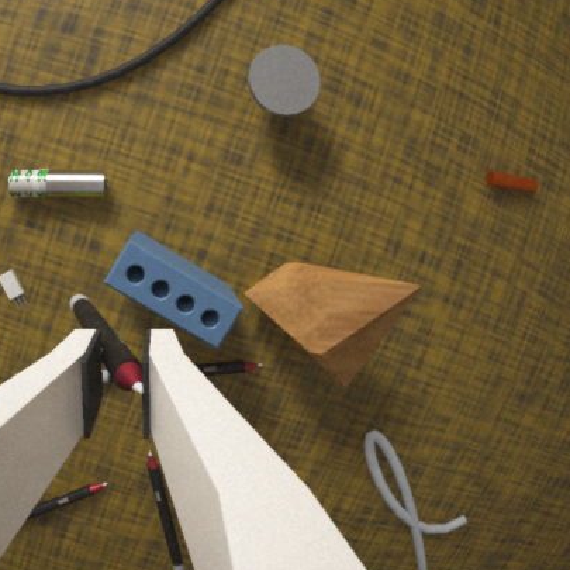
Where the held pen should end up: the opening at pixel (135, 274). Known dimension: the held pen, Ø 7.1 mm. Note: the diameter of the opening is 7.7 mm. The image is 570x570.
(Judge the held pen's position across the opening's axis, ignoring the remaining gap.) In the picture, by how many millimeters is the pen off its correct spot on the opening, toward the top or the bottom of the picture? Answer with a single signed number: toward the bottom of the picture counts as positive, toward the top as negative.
+4.3 mm

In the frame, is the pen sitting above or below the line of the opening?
Below

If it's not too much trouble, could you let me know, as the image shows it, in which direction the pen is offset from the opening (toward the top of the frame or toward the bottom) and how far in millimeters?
Toward the bottom of the frame, 4.3 mm

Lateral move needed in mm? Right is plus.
18.3 mm

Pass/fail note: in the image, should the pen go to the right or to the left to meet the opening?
To the right

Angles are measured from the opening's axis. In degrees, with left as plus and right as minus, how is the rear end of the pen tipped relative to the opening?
-16°
